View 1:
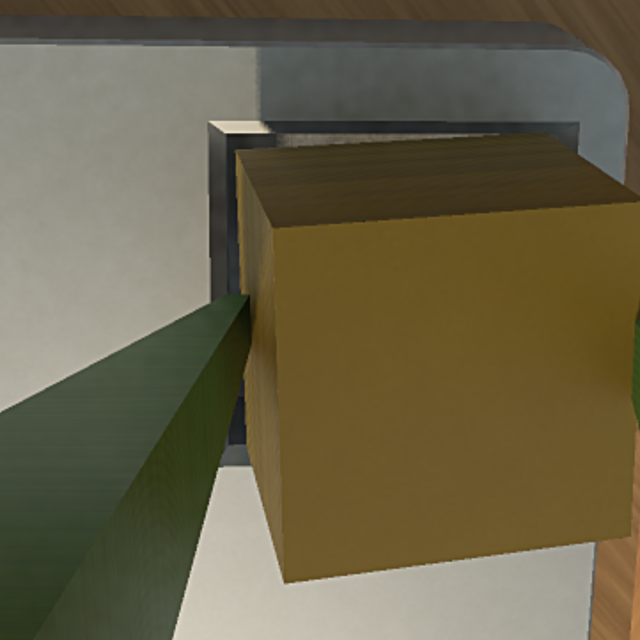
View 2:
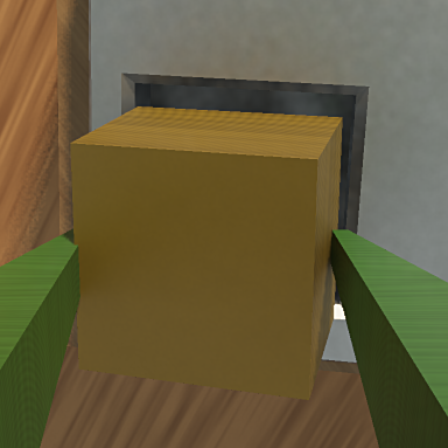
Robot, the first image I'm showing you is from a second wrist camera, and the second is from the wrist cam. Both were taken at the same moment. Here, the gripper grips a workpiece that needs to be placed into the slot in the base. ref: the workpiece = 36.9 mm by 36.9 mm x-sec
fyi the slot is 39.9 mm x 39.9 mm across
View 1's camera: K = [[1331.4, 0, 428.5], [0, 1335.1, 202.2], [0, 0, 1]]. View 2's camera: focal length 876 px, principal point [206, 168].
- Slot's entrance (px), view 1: [392, 297]
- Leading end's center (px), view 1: [395, 290]
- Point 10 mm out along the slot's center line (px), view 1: [401, 327]
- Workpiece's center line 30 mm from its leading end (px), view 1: [463, 392]
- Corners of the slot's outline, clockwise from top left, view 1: [225, 137], [562, 138], [544, 443], [228, 452]
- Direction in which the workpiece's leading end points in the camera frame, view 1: [-0.25, -0.27, 0.93]
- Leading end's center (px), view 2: [236, 212]
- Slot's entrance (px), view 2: [238, 198]
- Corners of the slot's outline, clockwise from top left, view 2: [132, 84], [356, 97], [340, 309], [130, 291]
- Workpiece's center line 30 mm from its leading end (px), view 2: [190, 270]
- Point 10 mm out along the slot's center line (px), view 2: [232, 215]
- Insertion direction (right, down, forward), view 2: [0.14, -0.25, 0.96]
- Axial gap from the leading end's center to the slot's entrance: 2.5 mm
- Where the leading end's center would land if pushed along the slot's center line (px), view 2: [237, 208]
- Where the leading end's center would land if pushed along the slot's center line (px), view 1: [393, 283]
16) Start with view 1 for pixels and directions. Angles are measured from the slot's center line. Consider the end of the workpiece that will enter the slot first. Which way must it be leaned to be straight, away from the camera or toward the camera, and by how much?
Away from the camera, 2°
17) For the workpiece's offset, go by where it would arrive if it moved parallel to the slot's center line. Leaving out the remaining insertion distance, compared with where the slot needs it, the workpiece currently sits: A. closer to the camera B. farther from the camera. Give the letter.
A
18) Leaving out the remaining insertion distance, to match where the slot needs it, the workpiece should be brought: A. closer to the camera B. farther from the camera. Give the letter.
B
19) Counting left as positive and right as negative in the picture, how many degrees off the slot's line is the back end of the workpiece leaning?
-7°
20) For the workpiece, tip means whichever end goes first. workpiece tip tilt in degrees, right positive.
-7
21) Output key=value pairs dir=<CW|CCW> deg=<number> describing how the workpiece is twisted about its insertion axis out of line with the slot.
dir=CCW deg=2
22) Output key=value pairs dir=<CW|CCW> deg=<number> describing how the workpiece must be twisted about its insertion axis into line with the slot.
dir=CW deg=2
